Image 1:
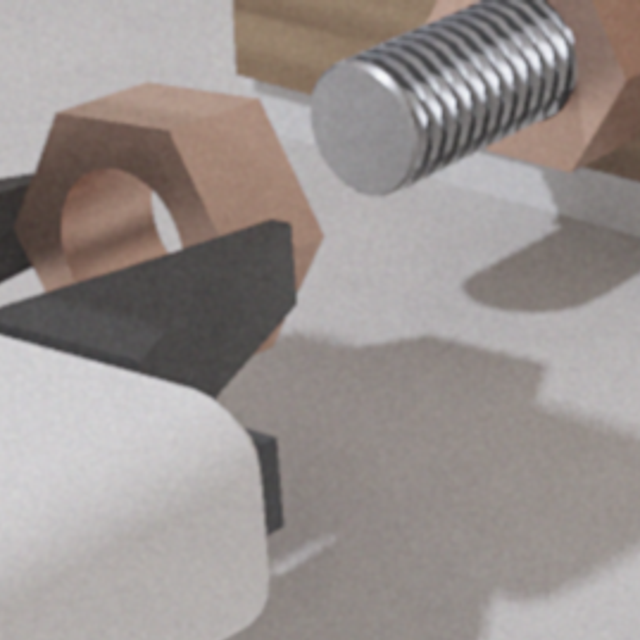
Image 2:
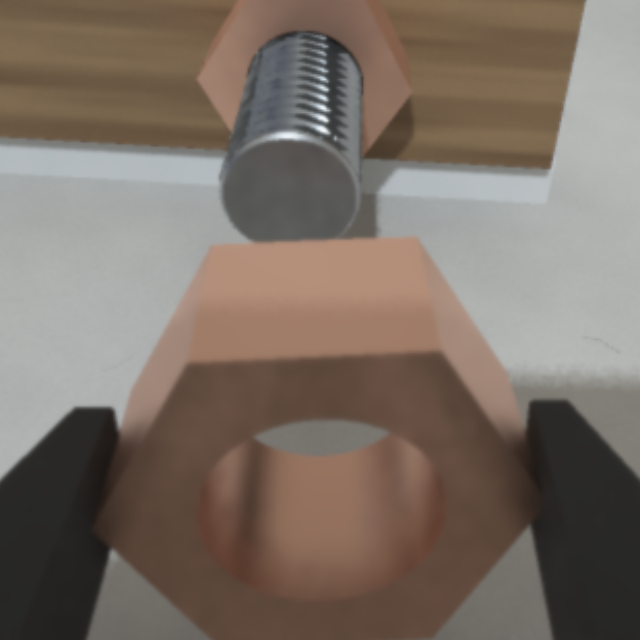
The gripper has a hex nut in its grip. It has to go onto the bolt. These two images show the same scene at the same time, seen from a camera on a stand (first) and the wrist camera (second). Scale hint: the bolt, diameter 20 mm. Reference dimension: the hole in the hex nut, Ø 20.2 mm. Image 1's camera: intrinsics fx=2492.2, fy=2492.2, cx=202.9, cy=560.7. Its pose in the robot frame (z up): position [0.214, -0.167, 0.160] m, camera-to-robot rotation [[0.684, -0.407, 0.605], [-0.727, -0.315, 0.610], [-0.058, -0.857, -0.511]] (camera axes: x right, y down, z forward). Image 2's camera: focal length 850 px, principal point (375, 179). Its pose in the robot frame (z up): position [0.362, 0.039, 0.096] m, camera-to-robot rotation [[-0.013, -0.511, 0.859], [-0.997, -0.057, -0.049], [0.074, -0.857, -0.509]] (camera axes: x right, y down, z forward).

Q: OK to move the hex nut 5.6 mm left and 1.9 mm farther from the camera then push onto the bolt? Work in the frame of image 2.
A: No. Swing the hex nut's tail end 2° left and 5° farther from the camera, pivoting on its leading end. Then make that move, and guide it straight on.
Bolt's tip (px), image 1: (360, 131)
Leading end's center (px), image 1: (211, 214)
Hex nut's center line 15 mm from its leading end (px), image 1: (132, 245)
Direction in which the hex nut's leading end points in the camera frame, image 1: [0.65, -0.35, 0.67]
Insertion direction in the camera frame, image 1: [0.68, -0.41, 0.61]
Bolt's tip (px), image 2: (289, 197)
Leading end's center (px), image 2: (321, 379)
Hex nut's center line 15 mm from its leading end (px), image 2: (322, 496)
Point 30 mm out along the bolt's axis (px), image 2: (269, 348)
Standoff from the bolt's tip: 35.8 mm
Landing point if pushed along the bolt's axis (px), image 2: (332, 189)
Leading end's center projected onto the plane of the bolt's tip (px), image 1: (392, 128)
